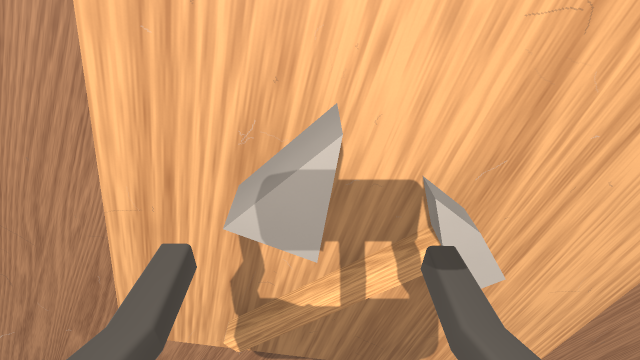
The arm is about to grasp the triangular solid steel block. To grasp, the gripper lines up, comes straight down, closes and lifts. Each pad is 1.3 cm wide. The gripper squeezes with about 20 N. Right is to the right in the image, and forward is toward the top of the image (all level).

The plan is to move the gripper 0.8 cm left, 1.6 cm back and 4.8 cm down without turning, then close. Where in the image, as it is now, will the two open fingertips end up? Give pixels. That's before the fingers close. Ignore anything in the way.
[216, 206] and [372, 208]

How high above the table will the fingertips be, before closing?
1.4 cm

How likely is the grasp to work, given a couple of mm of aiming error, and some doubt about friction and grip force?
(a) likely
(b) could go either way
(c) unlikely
b
